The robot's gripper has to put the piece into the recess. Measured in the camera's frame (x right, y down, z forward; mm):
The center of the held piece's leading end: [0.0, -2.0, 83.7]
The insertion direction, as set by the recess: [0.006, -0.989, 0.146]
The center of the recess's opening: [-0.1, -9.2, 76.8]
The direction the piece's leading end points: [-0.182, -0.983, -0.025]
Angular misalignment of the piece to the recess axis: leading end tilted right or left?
left

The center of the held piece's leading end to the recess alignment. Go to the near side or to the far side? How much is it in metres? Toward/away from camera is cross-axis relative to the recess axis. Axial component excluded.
near side, 0.008 m

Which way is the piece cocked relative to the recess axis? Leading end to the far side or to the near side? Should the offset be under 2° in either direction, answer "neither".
near side
